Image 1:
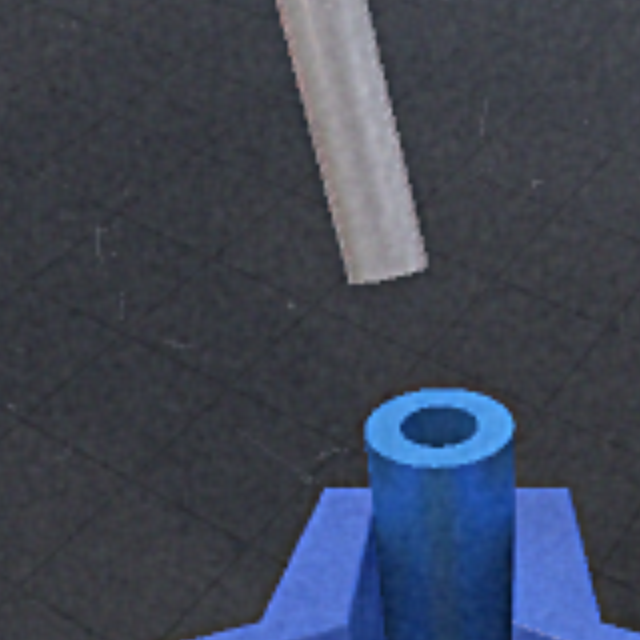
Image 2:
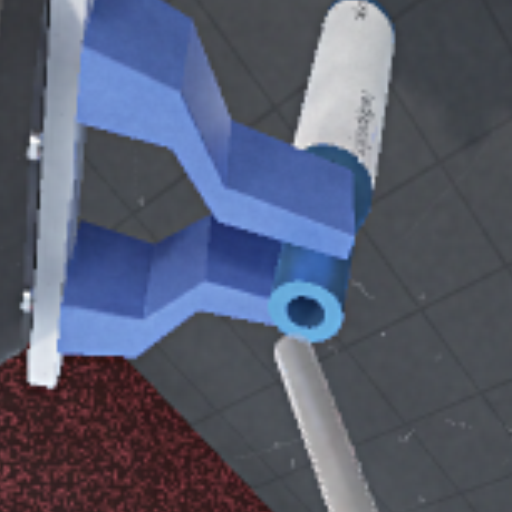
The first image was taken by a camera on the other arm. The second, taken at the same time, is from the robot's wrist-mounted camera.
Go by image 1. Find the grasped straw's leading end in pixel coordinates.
(388, 274)
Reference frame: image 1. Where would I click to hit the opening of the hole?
(439, 426)
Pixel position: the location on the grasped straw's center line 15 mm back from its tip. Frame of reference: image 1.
(346, 100)
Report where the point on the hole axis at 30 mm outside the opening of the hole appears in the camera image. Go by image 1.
(424, 122)
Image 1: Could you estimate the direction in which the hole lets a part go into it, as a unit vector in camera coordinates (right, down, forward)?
[0.00, 0.80, 0.59]
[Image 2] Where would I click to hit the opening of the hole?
(305, 312)
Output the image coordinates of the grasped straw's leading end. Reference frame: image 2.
(293, 350)
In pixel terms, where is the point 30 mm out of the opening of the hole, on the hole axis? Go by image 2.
(286, 413)
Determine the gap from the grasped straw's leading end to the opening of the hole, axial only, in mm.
16.9 mm
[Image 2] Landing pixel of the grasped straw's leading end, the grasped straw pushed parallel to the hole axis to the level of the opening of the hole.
(304, 296)
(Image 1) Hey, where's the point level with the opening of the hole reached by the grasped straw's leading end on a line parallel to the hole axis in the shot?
(400, 432)
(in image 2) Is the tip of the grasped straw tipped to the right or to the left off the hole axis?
left
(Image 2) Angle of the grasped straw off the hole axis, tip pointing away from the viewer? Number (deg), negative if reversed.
11
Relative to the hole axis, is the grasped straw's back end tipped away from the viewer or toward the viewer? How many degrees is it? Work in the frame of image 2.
toward, 11°
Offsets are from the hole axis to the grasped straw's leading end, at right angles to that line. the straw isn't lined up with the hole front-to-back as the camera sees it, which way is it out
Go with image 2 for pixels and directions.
forward, toward the camera
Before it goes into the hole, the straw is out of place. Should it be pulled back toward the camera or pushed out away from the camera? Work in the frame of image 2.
Pushed out
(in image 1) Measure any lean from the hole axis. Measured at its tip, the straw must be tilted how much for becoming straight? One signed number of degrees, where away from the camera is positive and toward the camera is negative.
+18°
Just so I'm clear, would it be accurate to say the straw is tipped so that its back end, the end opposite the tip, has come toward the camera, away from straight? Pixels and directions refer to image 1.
No
